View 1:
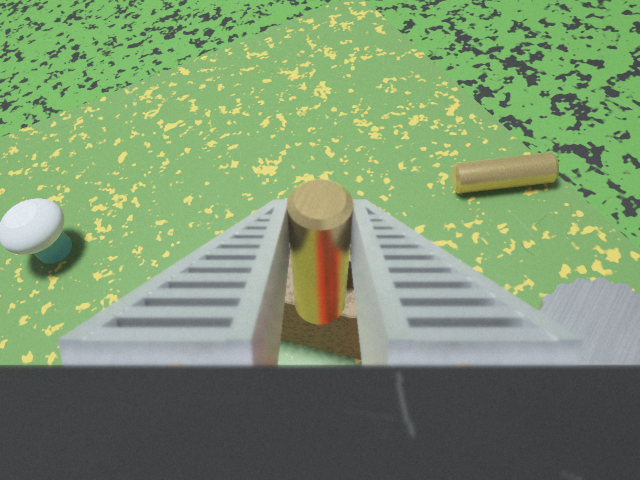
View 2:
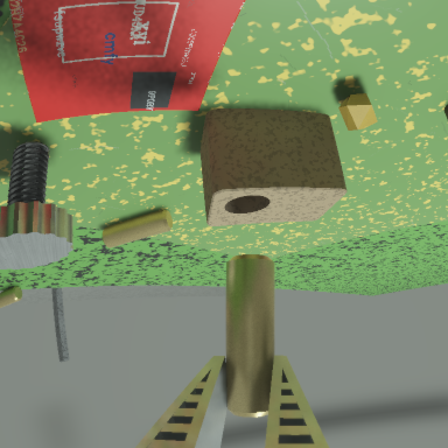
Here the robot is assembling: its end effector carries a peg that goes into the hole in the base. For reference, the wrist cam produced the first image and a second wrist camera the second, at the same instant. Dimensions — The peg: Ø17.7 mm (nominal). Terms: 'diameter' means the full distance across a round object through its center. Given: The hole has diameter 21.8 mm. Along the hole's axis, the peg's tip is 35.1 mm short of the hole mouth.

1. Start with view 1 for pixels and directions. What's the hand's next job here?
Swing the peg's rear end 9° left, pivoting on its tip. Shift the peg 8 mm right and 31 mm away from the camera. Then push it straight in.
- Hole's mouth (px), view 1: (334, 277)
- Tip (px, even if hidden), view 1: (319, 304)
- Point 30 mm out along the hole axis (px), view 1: (324, 238)
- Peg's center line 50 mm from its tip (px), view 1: (319, 214)
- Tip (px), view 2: (250, 258)
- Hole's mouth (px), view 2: (247, 204)
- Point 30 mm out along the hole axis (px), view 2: (255, 264)
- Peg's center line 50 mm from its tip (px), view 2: (250, 395)
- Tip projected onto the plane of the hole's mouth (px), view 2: (239, 174)
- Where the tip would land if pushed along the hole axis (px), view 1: (332, 345)

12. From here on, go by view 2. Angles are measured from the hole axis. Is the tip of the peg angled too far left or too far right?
Too far right

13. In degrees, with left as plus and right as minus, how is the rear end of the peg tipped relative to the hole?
+9°
